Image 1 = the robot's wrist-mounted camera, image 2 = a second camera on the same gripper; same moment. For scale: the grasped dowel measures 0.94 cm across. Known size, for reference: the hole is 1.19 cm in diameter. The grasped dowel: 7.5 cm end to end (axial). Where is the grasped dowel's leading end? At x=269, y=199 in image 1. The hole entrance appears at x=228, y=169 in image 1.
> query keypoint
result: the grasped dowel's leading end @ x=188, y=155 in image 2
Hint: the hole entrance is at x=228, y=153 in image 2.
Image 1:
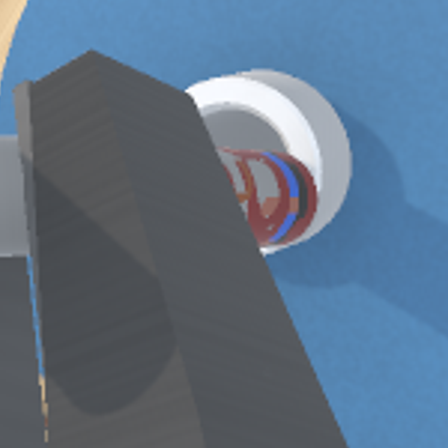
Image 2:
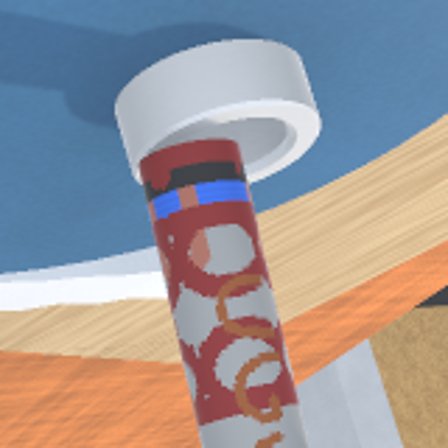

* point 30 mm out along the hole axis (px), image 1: x=54, y=219
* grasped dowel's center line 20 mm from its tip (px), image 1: x=164, y=197
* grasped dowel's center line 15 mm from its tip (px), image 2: x=225, y=315
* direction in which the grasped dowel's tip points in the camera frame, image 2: [-0.23, -0.97, 0.07]
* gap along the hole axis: 0.9 mm
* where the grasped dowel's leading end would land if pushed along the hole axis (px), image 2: x=186, y=146
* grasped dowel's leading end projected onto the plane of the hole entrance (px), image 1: x=274, y=197
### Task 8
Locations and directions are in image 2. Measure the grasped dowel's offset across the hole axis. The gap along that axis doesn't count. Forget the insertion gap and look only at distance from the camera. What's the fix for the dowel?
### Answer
Move it away from the camera.
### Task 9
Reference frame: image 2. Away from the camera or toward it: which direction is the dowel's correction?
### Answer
Away from the camera.
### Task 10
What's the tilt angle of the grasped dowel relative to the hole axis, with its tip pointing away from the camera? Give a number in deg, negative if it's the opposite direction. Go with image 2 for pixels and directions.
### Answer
-8.7
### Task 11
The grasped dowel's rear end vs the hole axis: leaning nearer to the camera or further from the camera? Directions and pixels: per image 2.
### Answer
further
